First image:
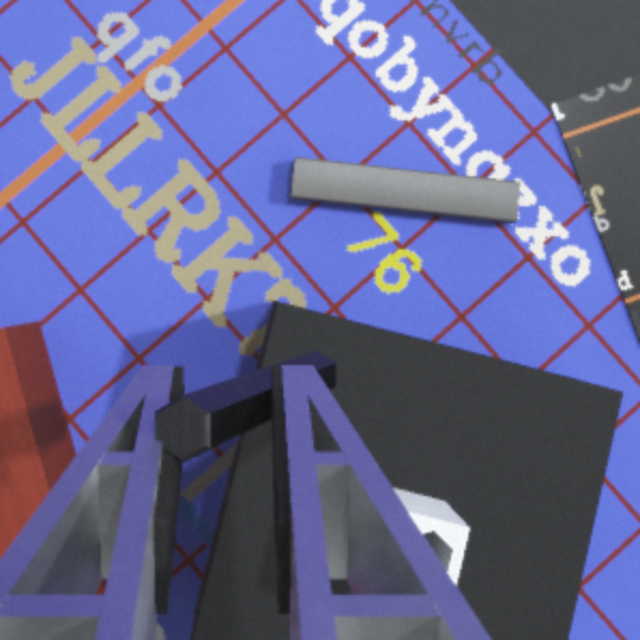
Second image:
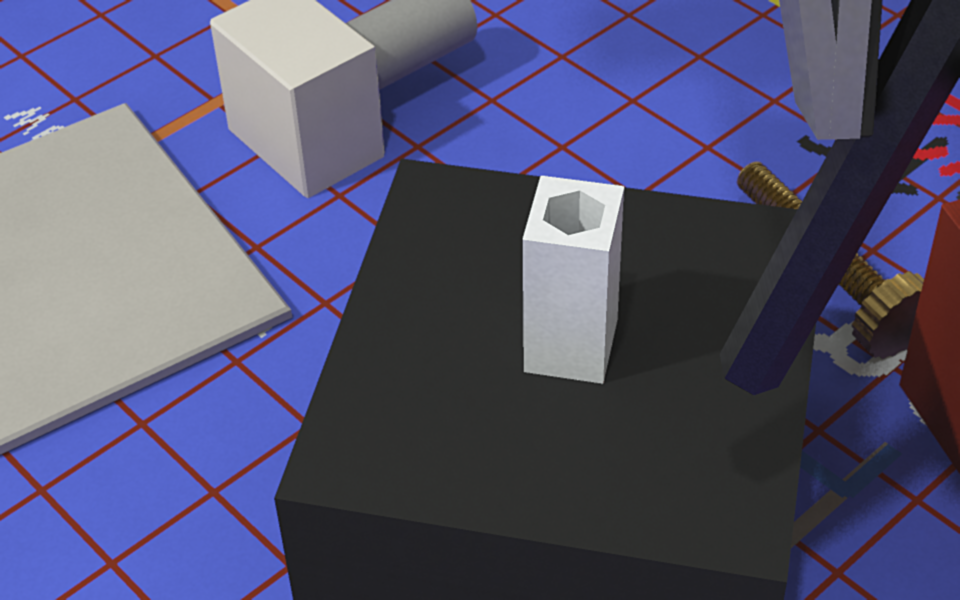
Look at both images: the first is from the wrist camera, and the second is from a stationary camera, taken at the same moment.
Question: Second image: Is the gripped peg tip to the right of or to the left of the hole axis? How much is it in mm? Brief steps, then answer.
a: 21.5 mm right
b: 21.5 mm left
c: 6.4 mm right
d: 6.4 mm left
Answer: Tip at x=747, y=373, hole at x=574, y=212
Gap along the axis ≈ 1.0 mm
Pushed straight in, it lands at x=746, y=379
Its miss has a component of 183.8 px to the right
Scale that way ≈ 8.54 px/mm
Offset = 183.8 / 8.54 = 21.5 mm
Answer: a
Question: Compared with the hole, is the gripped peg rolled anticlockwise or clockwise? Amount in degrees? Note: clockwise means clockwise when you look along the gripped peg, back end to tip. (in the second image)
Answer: 14 deg anticlockwise
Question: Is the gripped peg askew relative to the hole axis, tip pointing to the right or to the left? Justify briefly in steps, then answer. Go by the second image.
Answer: Tip at x=747, y=373
30 mm back along its center line: x=859, y=173
If it were straight, that would be at x=774, y=173
The difference has a component of 87.3 px to the right
At about 10.21 px/mm, that's 87.3 / 10.21 = 8.6 mm
Its back end leans asin(8.6 / 30) = 17° that way, so its tip points to the left
Answer: Left
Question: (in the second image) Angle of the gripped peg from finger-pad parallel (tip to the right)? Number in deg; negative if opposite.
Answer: -17
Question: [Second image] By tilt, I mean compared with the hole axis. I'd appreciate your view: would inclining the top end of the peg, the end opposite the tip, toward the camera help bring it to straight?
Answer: Yes
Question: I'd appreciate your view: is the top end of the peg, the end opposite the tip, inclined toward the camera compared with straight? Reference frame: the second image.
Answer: No
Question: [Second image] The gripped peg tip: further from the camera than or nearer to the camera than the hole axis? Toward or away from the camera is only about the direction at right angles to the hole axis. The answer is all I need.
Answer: Nearer
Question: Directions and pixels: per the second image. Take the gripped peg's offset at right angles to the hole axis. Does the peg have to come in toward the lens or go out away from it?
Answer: out
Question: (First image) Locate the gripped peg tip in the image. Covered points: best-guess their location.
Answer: x=317, y=373
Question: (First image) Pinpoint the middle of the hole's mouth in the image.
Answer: x=428, y=556
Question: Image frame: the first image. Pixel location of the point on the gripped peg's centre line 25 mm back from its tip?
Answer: x=274, y=391
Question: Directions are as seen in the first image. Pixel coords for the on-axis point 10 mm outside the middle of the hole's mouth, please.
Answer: x=437, y=570
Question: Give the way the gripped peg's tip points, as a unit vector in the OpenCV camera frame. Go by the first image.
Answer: [0.29, 0.07, 0.95]
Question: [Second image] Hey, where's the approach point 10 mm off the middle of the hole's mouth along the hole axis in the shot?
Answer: x=575, y=151
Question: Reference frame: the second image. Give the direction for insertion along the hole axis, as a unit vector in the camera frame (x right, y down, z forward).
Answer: [0.02, 0.69, 0.73]
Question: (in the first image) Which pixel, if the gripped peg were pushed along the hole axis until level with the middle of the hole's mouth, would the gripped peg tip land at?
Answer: x=316, y=373
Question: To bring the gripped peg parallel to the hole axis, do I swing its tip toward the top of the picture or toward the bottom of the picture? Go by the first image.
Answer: Down
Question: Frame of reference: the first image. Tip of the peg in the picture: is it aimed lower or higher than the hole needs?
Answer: higher
